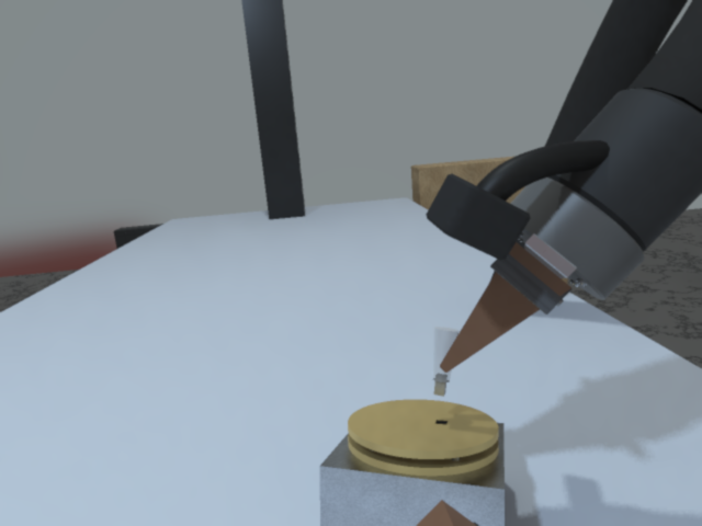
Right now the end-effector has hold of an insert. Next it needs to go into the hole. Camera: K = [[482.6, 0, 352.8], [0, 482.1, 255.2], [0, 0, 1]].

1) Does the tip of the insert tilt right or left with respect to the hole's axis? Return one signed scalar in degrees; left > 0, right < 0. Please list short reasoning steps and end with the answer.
Tip at [439, 394]
30 mm back along its center line: [445, 340]
If it were straight, that would be at [439, 340]
The difference has a component of 6.2 px right
At about 1.84 px/mm, that's 6.2 / 1.84 = 3.4 mm
Its back end leans asin(3.4 / 30) = 7° that way, so its tip points left
So: 7

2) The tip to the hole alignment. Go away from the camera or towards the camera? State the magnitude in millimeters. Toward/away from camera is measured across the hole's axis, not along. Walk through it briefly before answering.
Tip at [439, 394], hole at [441, 422]
Gap along the axis ≈ 14.7 mm
Pushed straight in, it lands at [439, 421]
Its miss has a component of 1.2 px away from the camera
Scale that way ≈ 0.62 px/mm
Offset = 1.2 / 0.62 = 1.9 mm
So: towards, 1.9 mm

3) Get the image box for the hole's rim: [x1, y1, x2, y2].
[434, 419, 447, 424]

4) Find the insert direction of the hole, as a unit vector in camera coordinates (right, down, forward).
[0.01, 1.00, 0.00]

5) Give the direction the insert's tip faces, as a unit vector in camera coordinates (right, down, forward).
[-0.10, 0.99, 0.01]

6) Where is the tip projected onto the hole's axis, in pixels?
[441, 395]
